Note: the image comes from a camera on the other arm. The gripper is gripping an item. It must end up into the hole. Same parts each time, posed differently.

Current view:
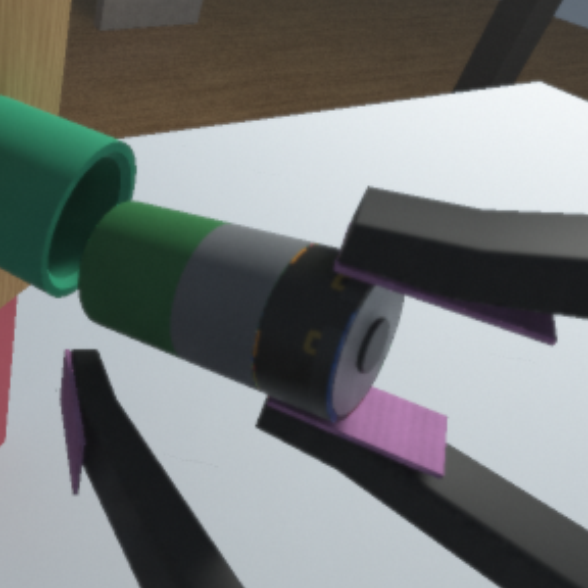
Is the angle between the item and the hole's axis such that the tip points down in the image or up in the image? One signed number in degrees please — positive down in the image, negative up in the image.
7
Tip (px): x=120, y=264
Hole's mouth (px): x=91, y=223
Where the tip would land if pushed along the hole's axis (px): x=82, y=245

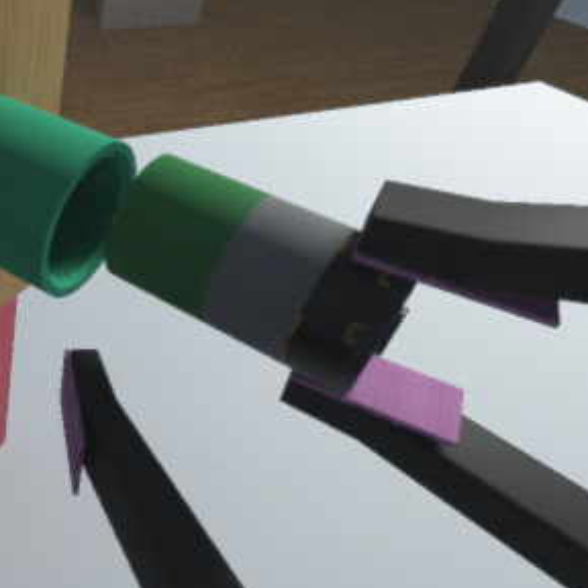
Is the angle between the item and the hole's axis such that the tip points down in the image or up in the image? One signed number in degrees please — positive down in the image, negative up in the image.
-1
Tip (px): x=141, y=215
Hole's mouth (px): x=91, y=223
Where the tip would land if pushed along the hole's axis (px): x=104, y=199

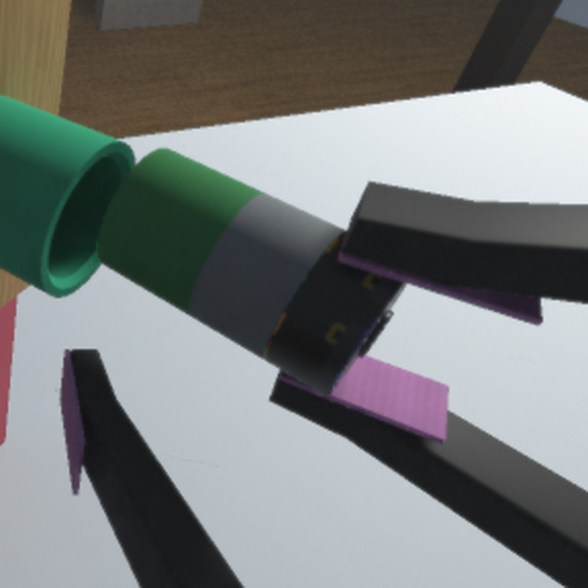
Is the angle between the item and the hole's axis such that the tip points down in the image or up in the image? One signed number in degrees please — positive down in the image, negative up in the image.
-4
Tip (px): x=136, y=208
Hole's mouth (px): x=91, y=223
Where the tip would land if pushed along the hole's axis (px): x=107, y=196

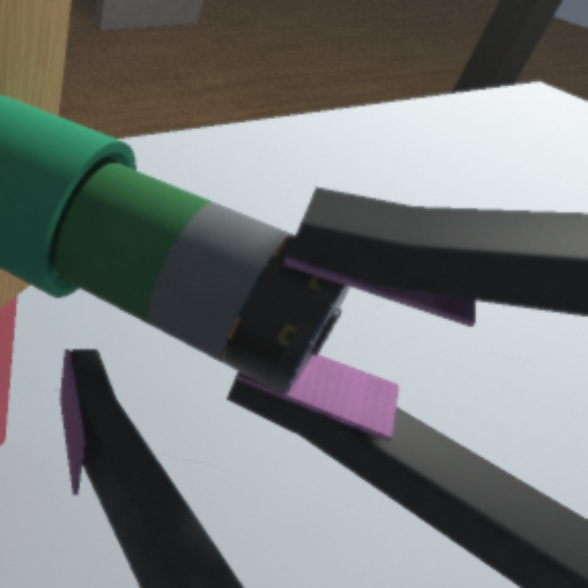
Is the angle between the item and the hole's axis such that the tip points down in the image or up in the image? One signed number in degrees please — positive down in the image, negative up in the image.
0
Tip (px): x=91, y=223
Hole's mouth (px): x=91, y=223
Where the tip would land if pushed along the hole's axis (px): x=91, y=223

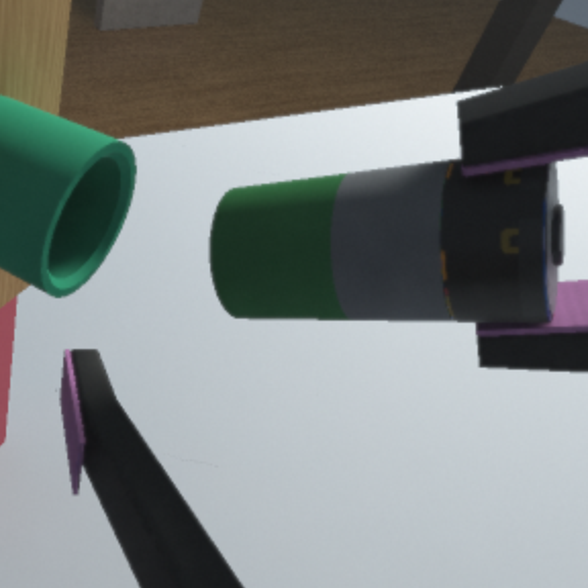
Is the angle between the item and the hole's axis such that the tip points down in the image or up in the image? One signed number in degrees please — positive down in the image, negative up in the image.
25
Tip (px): x=238, y=253
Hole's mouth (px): x=91, y=223
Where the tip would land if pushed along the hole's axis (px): x=121, y=202

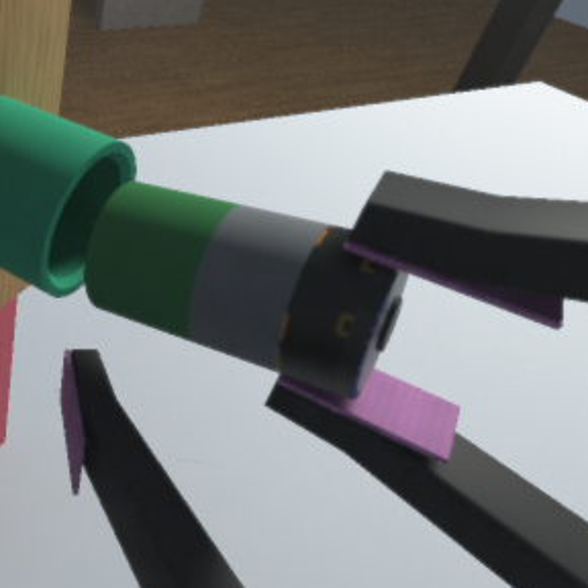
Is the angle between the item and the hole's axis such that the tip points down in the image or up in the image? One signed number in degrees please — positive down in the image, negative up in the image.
8
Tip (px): x=119, y=246
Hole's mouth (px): x=91, y=223
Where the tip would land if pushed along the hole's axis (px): x=83, y=229

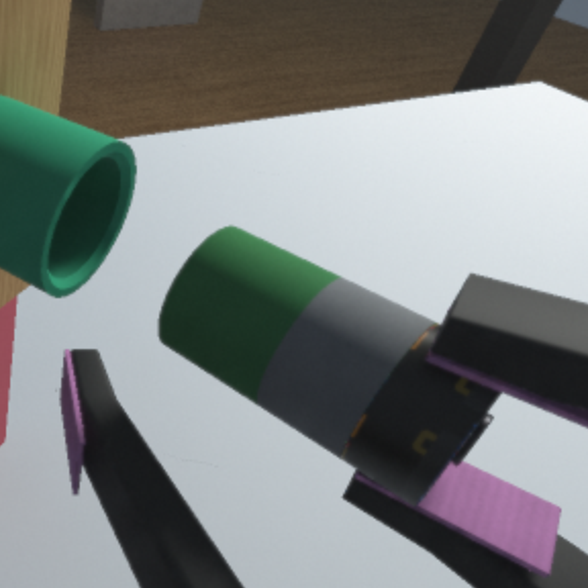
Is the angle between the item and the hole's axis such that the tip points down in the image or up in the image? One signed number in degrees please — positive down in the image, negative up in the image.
-4
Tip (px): x=200, y=287
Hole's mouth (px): x=91, y=223
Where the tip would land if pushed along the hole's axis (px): x=89, y=234

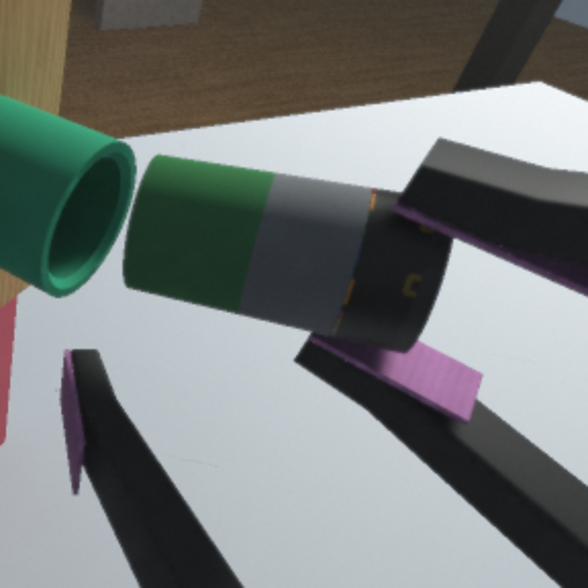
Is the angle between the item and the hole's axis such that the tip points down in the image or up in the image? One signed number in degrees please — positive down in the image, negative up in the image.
13
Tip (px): x=143, y=222
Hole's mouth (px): x=91, y=223
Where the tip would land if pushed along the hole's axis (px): x=94, y=200
